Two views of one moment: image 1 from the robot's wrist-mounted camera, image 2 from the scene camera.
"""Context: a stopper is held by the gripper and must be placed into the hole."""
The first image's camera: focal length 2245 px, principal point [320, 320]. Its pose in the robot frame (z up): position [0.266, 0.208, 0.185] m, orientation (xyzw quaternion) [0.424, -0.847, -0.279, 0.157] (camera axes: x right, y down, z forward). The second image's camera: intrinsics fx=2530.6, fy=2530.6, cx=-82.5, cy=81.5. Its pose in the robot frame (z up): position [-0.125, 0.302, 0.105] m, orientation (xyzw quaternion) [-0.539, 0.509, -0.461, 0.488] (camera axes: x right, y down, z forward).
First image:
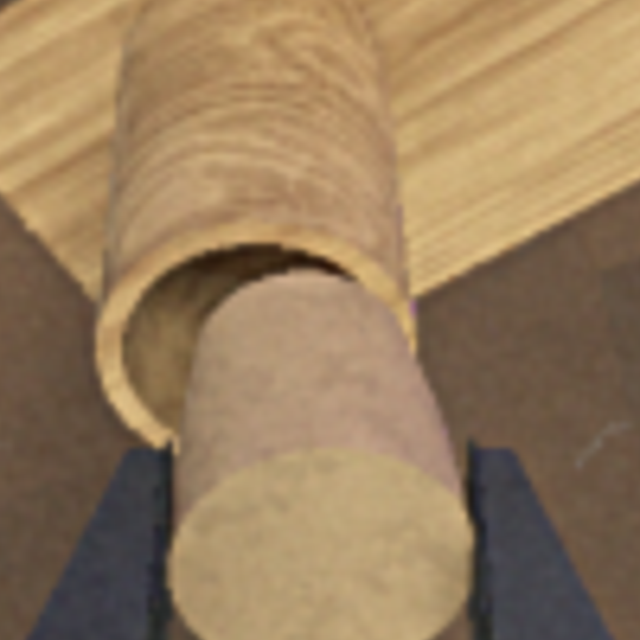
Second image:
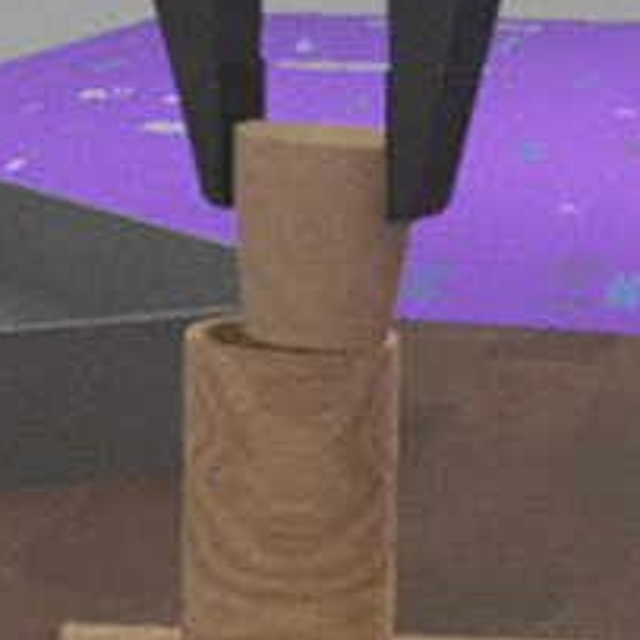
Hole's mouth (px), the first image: [256, 352]
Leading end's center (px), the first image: [301, 359]
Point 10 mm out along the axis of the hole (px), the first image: [257, 433]
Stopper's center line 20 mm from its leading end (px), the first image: [319, 527]
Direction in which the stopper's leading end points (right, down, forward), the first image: [-0.07, -0.60, 0.80]
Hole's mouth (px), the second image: [291, 334]
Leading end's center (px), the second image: [316, 334]
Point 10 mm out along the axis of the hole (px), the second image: [292, 252]
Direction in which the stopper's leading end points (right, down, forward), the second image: [-0.04, 0.99, 0.12]
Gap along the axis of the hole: 0.5 mm
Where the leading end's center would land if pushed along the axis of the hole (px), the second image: [315, 338]
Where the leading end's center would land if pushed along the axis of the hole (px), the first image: [300, 354]
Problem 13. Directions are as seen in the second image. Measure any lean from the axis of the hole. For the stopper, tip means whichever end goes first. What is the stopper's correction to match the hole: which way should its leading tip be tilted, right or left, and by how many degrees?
Right, 3 degrees
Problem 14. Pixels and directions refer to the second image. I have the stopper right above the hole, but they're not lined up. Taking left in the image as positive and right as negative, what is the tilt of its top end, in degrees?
-3°
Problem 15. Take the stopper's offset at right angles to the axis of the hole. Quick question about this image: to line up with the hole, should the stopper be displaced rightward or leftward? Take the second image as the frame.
It should be displaced leftward.
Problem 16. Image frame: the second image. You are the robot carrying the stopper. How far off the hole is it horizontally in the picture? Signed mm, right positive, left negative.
+2.9 mm
